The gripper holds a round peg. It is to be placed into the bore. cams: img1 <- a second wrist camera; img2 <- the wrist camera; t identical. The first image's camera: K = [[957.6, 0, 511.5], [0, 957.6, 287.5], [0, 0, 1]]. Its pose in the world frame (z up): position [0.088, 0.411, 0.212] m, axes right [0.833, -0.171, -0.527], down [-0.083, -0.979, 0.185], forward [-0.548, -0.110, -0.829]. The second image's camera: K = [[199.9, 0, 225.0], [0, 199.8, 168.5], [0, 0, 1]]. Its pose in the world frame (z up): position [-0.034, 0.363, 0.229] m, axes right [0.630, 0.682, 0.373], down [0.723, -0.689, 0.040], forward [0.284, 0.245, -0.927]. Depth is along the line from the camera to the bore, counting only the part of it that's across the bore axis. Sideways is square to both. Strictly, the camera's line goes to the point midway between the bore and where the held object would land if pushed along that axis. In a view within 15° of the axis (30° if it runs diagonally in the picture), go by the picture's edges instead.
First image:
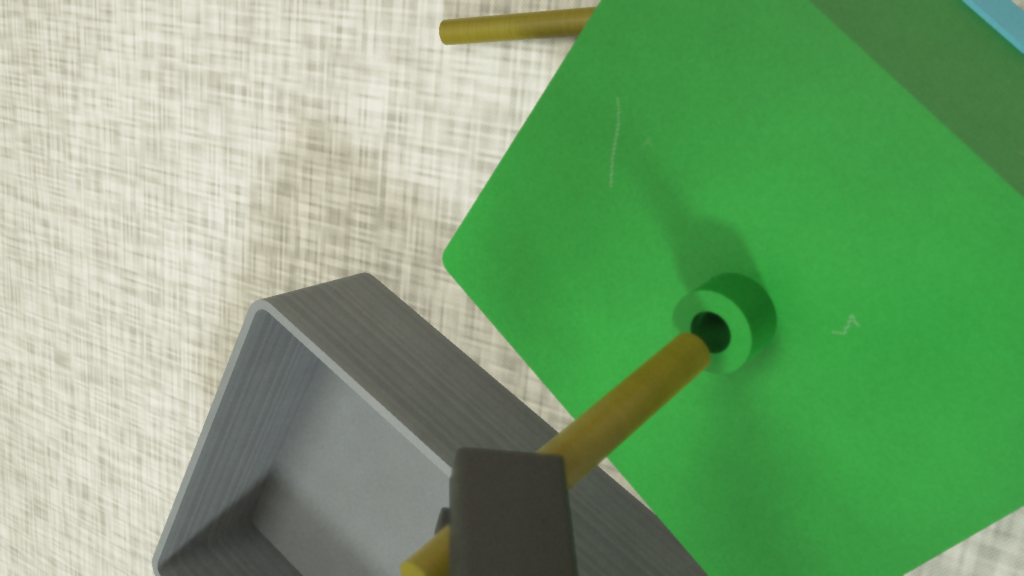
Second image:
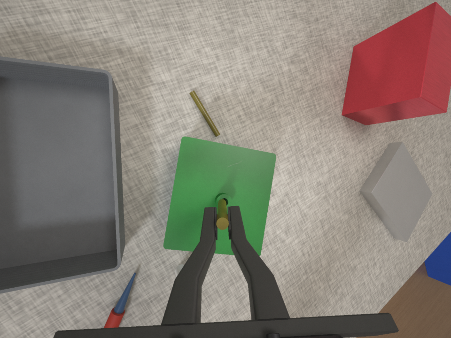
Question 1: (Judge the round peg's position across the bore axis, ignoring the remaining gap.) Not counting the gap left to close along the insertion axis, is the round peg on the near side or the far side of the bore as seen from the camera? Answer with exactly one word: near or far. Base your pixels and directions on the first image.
far

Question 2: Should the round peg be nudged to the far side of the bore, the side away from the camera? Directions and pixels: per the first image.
No

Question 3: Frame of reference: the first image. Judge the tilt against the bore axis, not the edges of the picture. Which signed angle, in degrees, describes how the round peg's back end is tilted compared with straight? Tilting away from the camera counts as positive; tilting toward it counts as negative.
+9°

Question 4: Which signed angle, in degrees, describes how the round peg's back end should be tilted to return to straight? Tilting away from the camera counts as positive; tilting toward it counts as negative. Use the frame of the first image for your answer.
-9°
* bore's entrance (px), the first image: (710, 332)
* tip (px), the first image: (691, 351)
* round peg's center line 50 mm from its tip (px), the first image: (460, 550)
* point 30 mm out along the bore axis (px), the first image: (599, 412)
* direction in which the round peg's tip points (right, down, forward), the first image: [0.67, -0.43, 0.61]
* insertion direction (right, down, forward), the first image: [0.63, -0.31, 0.71]
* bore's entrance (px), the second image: (224, 202)
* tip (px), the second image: (222, 203)
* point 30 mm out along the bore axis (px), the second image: (231, 209)
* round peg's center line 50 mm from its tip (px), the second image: (222, 220)
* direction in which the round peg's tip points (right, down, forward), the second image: [-0.02, -0.02, 1.00]
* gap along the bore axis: 3.6 mm
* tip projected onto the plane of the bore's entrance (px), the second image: (221, 202)
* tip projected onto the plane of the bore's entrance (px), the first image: (703, 343)

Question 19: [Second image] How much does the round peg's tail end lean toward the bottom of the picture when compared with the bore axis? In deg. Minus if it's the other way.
1
